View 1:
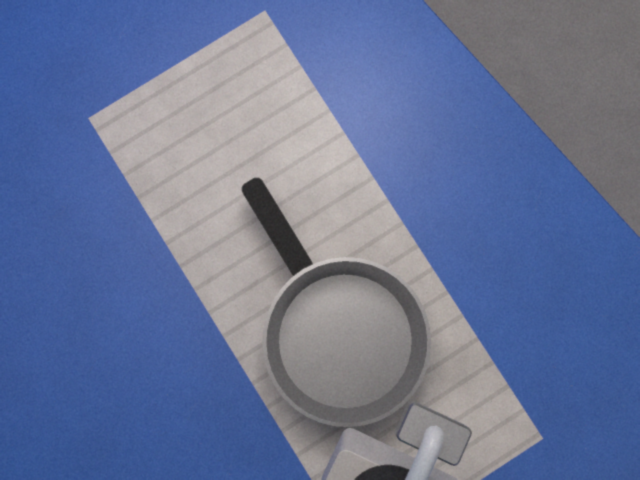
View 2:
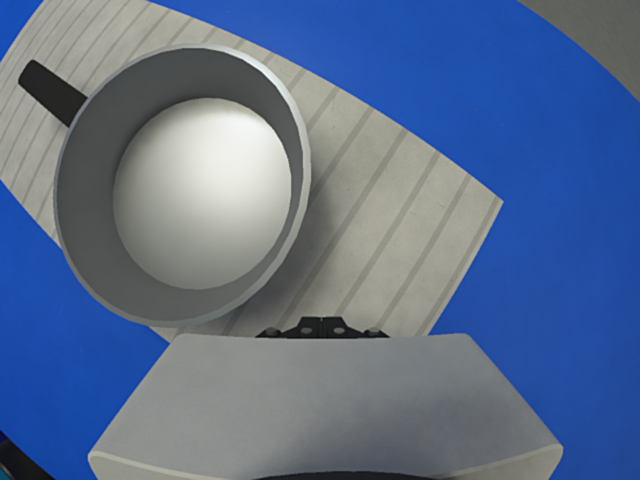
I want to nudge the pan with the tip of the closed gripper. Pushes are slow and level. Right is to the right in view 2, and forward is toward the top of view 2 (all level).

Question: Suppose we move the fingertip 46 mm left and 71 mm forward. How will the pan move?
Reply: It slides, and turns counterclockwise by about 10° (seen from above).

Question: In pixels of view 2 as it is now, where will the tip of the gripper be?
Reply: (229, 194)

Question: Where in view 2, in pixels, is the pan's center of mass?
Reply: (177, 180)

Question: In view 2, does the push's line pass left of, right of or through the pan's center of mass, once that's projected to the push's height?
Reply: Right of it
